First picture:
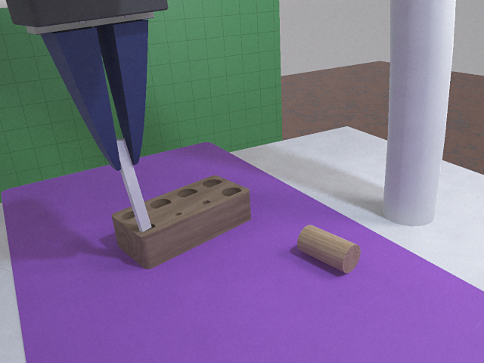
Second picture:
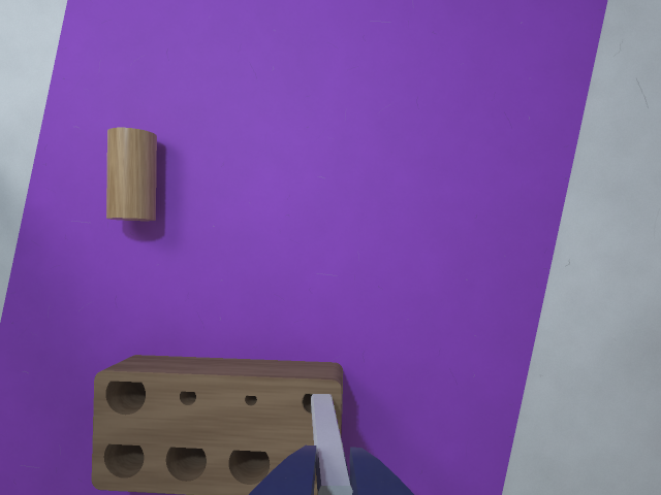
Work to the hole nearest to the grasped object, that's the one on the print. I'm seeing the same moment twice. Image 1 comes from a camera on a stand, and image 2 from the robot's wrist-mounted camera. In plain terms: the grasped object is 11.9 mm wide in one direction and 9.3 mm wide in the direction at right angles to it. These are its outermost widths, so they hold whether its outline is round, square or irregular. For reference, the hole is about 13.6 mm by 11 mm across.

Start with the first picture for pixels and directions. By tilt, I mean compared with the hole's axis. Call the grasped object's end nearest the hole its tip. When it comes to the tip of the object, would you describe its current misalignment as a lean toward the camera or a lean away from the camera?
Away

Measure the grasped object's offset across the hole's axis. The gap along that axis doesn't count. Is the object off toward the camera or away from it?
toward

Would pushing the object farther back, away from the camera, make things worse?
No

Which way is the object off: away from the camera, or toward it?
toward

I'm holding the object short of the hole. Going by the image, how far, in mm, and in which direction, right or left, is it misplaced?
2.7 mm, left

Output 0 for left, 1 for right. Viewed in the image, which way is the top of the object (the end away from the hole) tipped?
0

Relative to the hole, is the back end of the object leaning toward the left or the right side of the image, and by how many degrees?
Toward the left side, 6 degrees

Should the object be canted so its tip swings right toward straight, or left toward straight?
Left
